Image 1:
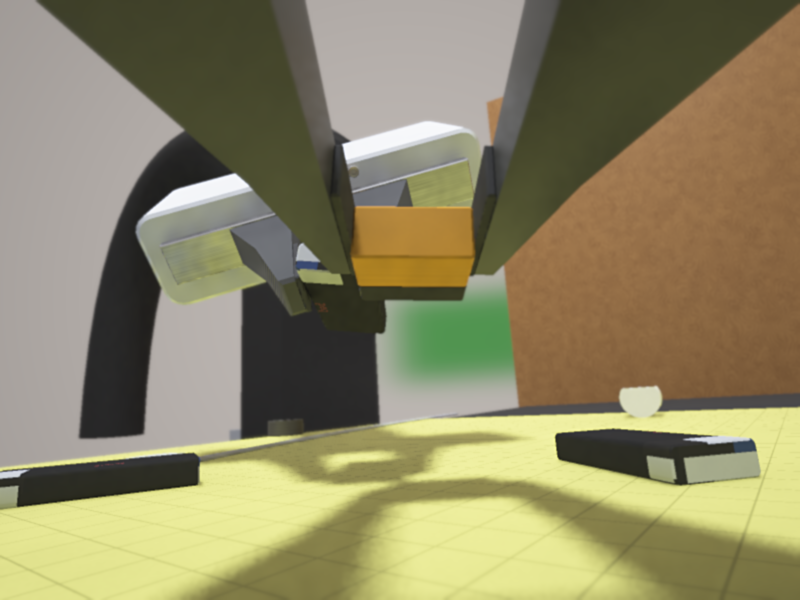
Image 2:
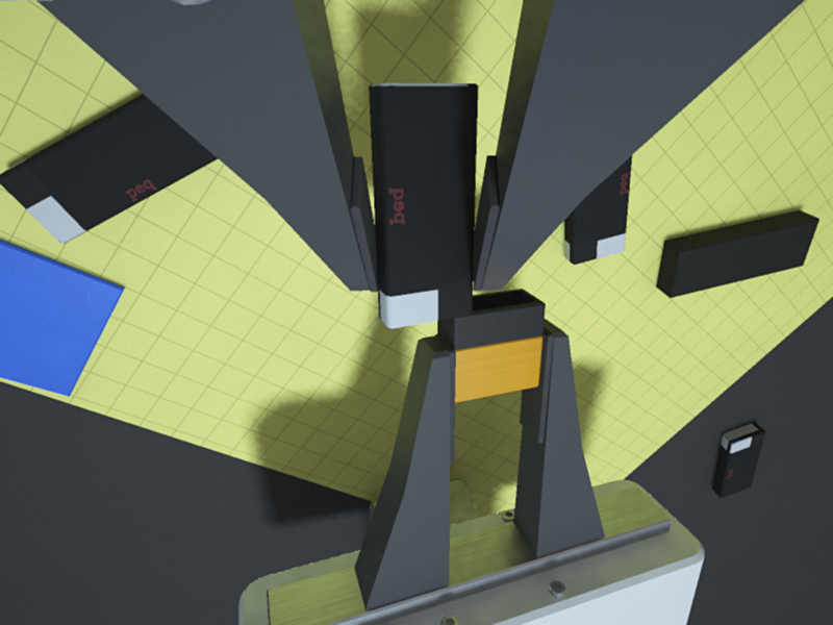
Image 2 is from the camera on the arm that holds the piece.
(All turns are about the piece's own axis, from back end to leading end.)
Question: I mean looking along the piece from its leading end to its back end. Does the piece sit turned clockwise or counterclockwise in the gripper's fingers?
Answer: clockwise
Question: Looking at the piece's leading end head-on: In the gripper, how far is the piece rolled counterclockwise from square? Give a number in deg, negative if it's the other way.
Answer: -22.8
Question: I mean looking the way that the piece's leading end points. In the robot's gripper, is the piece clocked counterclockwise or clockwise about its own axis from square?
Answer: counterclockwise
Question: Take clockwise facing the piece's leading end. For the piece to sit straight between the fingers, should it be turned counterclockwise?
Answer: yes
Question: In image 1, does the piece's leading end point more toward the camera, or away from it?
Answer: toward
